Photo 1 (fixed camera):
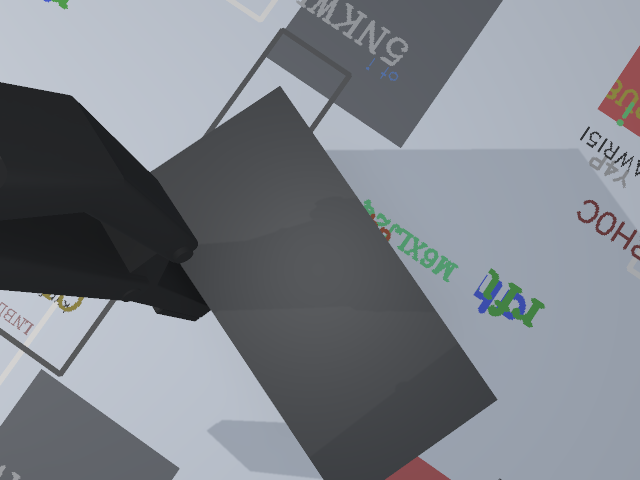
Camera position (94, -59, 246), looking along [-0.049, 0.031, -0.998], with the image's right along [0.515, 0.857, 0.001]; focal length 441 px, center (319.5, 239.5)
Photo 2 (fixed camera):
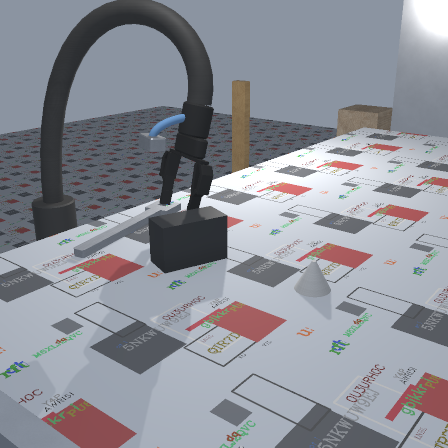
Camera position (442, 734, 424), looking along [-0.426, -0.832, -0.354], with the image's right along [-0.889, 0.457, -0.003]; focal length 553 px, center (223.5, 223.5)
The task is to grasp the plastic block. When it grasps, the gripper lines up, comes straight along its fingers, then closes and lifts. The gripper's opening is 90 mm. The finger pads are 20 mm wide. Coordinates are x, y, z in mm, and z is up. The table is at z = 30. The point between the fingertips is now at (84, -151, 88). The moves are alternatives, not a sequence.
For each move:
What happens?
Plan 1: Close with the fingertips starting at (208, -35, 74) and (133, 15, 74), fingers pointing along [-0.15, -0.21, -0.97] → The fingers miss it, and close on air.
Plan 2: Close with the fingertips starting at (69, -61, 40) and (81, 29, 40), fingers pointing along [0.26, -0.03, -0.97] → A finger hits the plastic block on the way in.
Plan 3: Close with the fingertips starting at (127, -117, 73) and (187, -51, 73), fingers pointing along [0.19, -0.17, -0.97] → It slips out as the fingers close.
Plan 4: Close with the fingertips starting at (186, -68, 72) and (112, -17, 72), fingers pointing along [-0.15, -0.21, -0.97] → It slips out as the fingers close.
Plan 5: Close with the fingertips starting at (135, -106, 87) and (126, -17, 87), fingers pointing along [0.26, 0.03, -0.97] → It's held firmly, and lifts cleanly.
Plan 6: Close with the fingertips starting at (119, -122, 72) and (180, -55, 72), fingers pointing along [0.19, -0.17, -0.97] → It slips out as the fingers close.
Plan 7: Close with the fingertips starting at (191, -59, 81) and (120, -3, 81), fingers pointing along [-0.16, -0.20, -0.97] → It slips out as the fingers close.
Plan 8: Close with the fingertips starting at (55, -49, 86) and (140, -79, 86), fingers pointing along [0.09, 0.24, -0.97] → A finger hits the plastic block on the way in.
